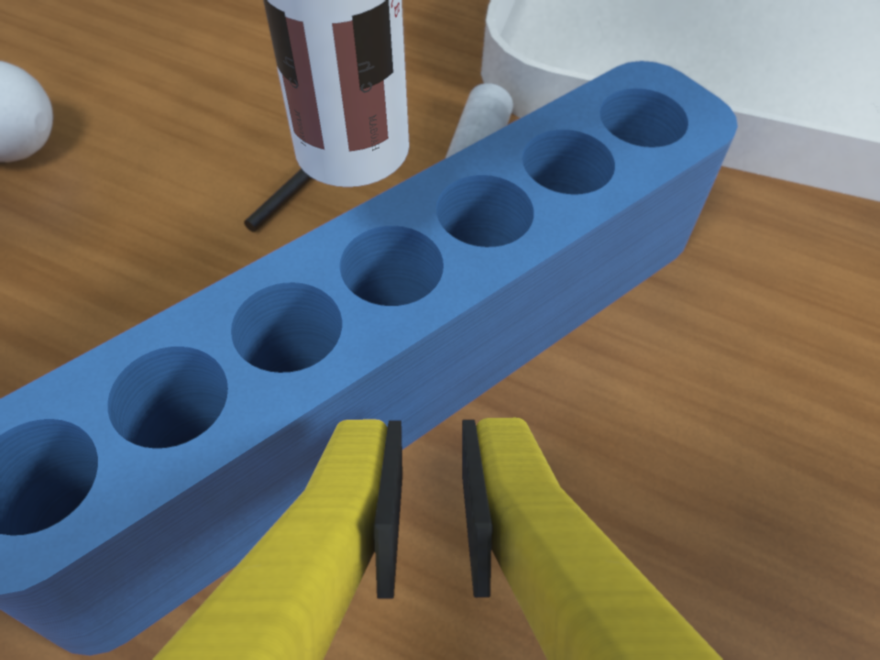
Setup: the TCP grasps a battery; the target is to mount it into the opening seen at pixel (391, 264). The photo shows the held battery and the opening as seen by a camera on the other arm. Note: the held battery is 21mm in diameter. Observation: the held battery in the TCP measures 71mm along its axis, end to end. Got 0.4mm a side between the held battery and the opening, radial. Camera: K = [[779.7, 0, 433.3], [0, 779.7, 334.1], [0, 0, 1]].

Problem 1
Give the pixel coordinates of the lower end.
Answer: (352, 147)
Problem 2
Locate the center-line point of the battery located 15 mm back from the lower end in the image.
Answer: (343, 79)
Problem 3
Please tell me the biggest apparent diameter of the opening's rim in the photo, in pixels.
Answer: 104
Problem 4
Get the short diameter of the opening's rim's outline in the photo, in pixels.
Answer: 80
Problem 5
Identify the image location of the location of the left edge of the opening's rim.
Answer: (339, 266)
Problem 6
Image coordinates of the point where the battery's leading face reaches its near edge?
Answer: (353, 187)
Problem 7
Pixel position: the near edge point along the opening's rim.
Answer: (394, 306)
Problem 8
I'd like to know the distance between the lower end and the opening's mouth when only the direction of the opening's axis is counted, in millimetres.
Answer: 26.5
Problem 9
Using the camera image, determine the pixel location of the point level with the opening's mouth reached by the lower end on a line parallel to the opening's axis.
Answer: (359, 242)
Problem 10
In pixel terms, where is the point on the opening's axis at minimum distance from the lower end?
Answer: (389, 171)
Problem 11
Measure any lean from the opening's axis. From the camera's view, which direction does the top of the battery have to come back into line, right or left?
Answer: Right
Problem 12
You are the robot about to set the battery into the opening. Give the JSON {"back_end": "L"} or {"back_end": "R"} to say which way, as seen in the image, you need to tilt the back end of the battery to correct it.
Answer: {"back_end": "R"}
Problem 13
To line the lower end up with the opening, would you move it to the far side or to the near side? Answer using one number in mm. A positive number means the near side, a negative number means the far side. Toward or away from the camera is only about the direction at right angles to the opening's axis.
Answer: +6.6
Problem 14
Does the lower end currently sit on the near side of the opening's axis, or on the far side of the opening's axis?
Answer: Far side
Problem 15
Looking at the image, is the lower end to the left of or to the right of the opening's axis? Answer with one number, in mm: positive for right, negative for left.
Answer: -6.5
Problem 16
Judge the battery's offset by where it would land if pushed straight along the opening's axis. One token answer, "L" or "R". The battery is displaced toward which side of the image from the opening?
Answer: L
